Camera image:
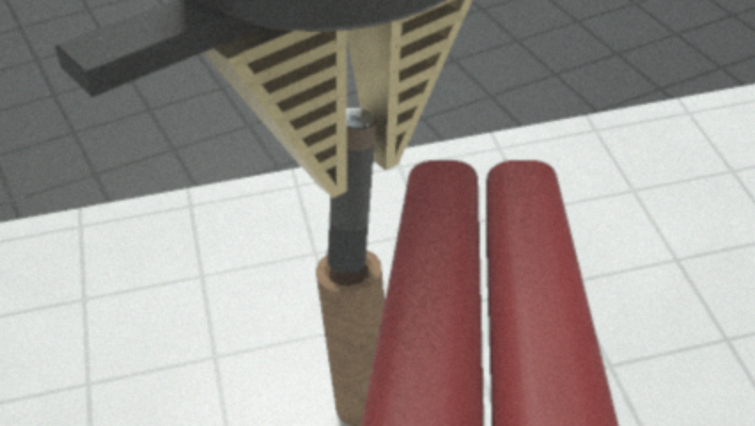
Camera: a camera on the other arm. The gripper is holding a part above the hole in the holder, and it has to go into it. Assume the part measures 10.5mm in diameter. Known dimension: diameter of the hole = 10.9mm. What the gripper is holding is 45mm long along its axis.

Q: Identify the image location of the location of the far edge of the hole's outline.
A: (347, 255)
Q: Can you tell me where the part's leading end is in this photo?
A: (346, 262)
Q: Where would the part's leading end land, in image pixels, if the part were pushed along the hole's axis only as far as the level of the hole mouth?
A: (347, 267)
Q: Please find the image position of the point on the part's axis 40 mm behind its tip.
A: (354, 131)
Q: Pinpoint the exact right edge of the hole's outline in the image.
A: (368, 266)
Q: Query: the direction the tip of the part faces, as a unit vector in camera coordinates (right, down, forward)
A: [-0.11, 0.81, 0.58]
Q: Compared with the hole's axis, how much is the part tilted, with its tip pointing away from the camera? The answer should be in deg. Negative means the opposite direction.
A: -5
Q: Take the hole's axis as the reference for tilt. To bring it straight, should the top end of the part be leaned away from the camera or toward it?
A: Lean it 5 degrees toward the camera.
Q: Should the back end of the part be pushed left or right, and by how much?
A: Left, 8°
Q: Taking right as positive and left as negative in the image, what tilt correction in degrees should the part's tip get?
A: 8°
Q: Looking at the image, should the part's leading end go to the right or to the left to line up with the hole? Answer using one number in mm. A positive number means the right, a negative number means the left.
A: 0.4
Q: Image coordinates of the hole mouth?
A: (348, 269)
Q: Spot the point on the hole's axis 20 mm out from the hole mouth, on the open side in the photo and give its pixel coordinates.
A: (341, 211)
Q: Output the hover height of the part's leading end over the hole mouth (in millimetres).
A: 2.0 mm
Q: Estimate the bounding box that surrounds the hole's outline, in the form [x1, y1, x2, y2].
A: [328, 255, 368, 282]
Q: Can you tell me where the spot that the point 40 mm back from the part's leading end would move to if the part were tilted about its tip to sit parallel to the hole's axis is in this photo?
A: (331, 140)
